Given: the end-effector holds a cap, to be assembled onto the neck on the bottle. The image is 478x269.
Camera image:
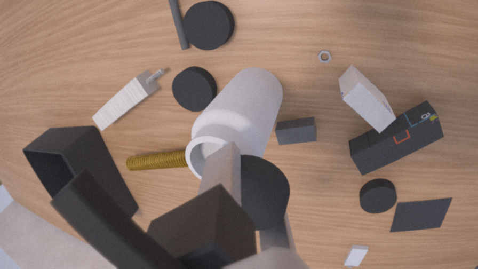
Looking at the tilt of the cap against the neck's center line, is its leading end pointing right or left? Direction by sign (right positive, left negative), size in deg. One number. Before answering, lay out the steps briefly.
Leading end at (251, 186)
10 mm back along its center line: (246, 199)
If it were straight, that would be at (247, 199)
The difference has a component of 0.9 px left
At about 1.95 px/mm, that's 0.9 / 1.95 = 0.5 mm
Its tail end leans asin(0.5 / 10) = 3° that way, so its leading end points right
So: 3
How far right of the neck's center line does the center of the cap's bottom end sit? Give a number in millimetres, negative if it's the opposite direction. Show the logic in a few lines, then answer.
Leading end at (251, 186), neck at (214, 164)
Gap along the axis ≈ 6.6 mm
Pushed straight on, it lands at (254, 178)
Its miss has a component of 42.9 px right
Scale that way ≈ 1.78 px/mm
Offset = 42.9 / 1.78 = 24.1 mm
So: 24.1
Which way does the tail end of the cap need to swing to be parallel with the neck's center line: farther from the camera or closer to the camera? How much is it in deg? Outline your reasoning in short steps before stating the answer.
If it were straight, the cap would be seen about 46° from end-on
It's seen about 45° from end-on
Its tail end leans 46 - 45 = 1° closer to the camera, so its leading end points farther from the camera
So: Farther, 1°
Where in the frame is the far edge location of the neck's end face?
(207, 183)
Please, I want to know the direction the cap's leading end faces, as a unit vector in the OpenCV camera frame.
[0.32, -0.49, 0.81]
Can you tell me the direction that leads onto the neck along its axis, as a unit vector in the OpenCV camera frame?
[0.28, -0.53, 0.80]
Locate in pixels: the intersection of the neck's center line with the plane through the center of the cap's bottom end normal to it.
(209, 171)
